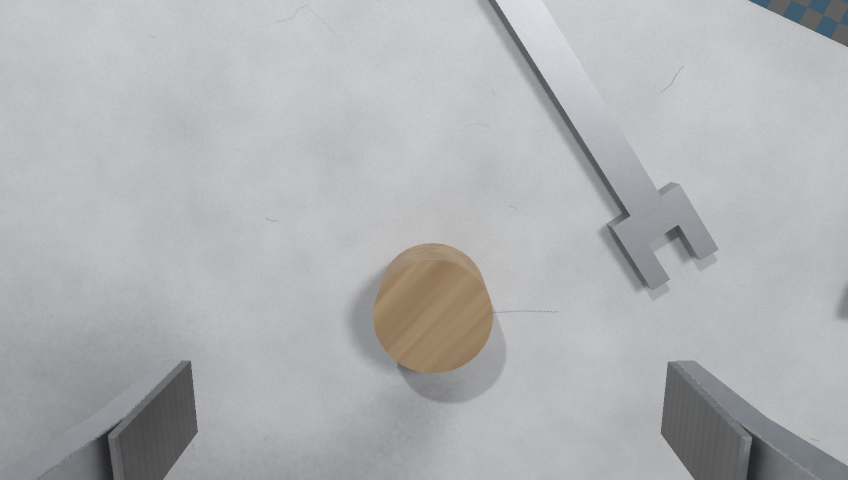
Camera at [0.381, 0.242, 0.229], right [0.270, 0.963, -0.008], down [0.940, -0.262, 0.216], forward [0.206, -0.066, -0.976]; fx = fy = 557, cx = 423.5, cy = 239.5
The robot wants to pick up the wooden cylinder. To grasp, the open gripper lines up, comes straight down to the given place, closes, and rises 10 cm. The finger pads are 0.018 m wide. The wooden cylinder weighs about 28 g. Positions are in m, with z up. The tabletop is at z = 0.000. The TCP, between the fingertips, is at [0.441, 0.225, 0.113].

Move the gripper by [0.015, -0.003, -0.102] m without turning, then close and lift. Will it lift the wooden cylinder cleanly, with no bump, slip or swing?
Yes.

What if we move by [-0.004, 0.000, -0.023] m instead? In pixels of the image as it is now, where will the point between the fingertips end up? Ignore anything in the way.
[424, 341]

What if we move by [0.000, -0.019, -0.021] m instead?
[361, 375]

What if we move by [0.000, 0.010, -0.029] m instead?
[463, 336]

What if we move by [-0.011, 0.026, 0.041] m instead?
[576, 428]

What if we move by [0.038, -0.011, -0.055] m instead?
[428, 423]

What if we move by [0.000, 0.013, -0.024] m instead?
[475, 341]

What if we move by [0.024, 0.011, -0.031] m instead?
[487, 409]
